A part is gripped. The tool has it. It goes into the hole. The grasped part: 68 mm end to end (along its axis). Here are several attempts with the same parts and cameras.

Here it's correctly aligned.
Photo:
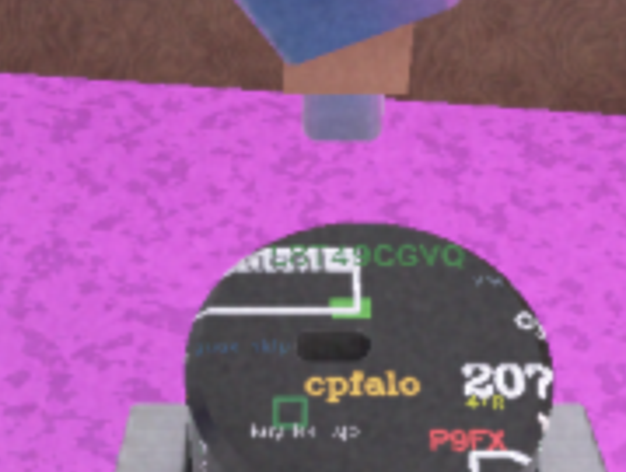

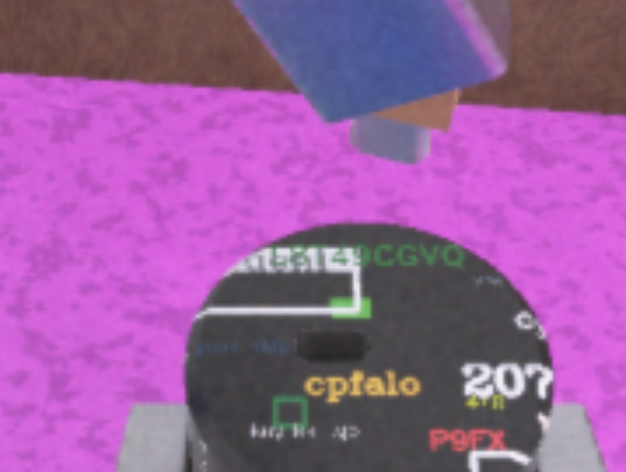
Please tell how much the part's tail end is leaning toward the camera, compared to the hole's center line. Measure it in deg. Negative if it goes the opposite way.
6
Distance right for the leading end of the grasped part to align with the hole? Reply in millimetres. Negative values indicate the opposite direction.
-3.5
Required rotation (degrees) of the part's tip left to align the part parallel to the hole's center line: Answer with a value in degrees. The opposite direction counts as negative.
-1
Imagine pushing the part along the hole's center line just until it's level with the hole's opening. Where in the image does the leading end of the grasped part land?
(371, 355)
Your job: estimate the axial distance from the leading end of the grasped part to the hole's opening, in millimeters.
27.6 mm

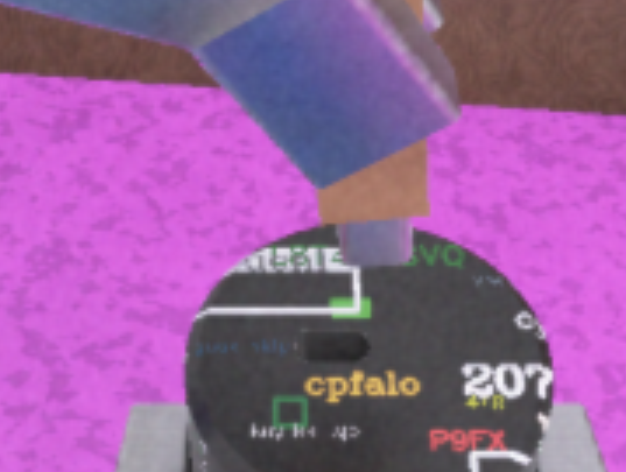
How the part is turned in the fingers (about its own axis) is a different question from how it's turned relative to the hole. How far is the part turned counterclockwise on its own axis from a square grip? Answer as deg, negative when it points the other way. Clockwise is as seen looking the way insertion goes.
0
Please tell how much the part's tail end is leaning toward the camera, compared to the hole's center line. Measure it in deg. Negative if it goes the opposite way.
-8
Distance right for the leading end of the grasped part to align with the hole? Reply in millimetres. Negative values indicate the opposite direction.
-3.3
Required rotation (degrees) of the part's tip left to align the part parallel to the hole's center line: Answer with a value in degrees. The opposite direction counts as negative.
6
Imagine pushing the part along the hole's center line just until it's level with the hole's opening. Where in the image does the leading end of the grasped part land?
(369, 346)
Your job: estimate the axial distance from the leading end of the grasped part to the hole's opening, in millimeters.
13.1 mm

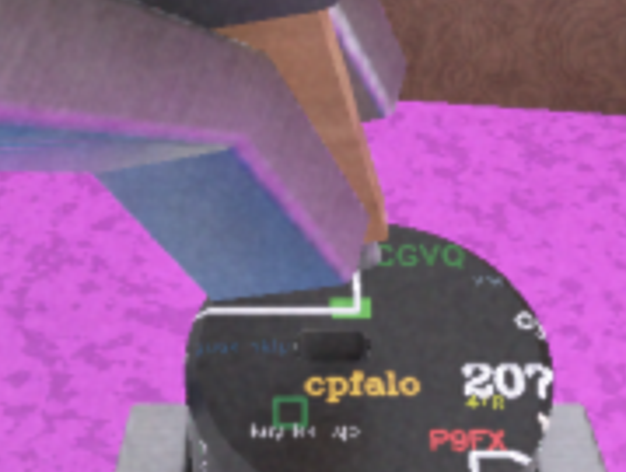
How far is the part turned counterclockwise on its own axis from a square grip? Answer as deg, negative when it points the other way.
13
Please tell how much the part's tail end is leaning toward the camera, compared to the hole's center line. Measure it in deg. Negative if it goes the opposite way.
9
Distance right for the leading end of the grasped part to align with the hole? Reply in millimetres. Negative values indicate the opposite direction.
-0.9
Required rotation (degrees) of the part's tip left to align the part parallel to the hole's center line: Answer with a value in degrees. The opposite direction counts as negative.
12
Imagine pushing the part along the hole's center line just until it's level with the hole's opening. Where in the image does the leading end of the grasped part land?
(344, 312)
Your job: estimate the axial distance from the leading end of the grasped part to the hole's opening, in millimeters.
7.9 mm

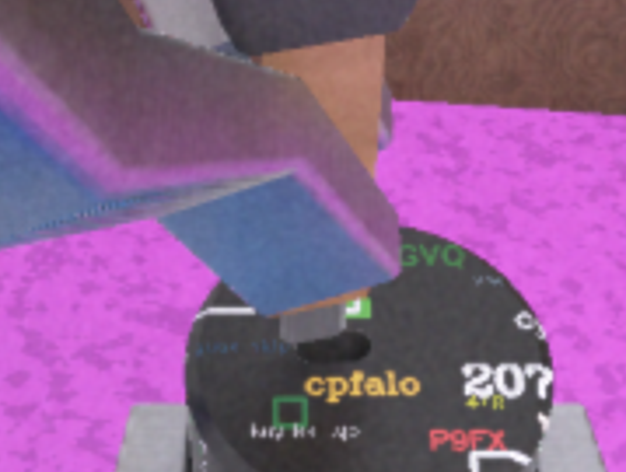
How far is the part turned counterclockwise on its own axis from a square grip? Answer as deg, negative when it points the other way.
14
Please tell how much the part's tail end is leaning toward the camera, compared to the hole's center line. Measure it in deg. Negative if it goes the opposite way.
0
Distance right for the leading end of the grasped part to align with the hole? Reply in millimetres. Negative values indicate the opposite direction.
1.9
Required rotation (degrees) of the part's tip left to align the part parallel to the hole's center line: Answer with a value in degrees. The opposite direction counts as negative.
0
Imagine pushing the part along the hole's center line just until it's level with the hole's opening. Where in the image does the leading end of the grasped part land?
(311, 346)
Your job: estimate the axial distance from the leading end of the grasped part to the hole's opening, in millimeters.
2.8 mm

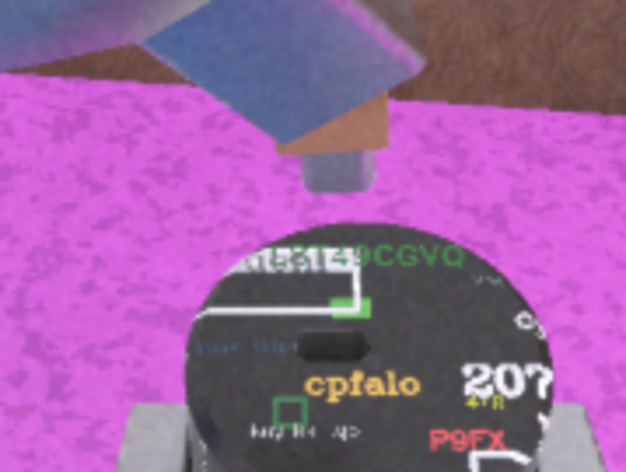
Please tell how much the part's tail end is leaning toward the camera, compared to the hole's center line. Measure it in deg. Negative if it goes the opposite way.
1
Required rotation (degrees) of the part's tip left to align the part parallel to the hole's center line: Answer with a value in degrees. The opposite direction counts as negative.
7
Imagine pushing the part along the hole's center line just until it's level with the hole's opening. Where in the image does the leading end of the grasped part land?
(332, 328)
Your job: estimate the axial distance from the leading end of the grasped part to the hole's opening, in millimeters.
20.2 mm

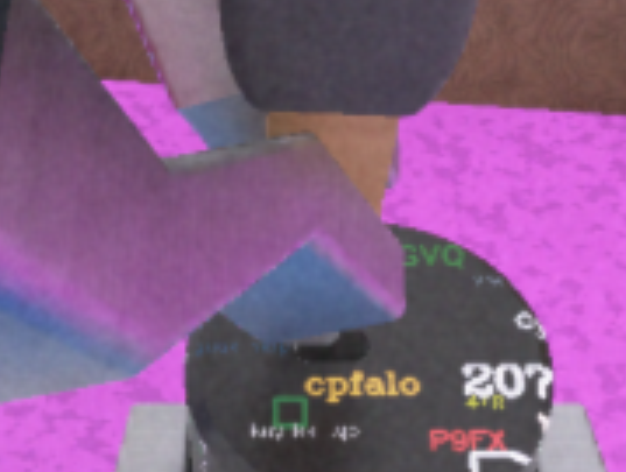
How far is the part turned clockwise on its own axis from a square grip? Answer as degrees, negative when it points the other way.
0
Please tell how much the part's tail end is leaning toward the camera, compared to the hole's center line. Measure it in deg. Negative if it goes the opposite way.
8
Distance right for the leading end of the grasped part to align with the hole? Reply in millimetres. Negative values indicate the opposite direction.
2.5
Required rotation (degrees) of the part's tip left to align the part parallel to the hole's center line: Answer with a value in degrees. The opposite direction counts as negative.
-3
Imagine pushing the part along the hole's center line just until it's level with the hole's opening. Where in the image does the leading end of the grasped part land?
(304, 343)
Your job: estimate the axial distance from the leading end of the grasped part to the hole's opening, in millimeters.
1.9 mm

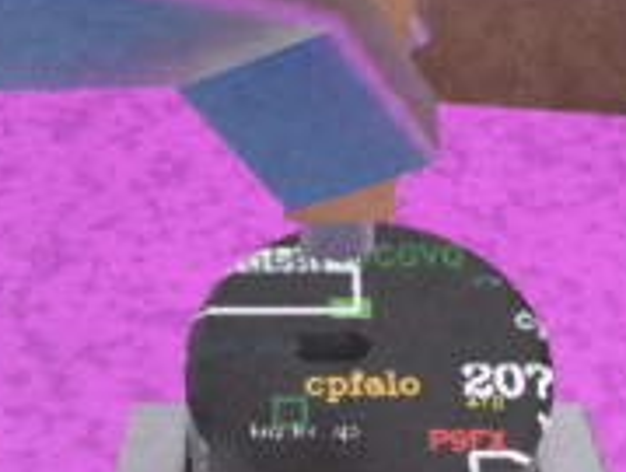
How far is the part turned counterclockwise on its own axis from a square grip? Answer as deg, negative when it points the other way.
0
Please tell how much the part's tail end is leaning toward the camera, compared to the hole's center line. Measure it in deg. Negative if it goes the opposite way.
0
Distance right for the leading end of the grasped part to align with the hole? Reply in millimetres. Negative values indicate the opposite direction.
0.1
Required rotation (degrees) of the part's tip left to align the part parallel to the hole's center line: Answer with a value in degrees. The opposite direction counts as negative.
0
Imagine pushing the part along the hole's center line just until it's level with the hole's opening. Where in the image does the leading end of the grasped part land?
(331, 346)
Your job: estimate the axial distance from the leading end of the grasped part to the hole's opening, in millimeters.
14.2 mm
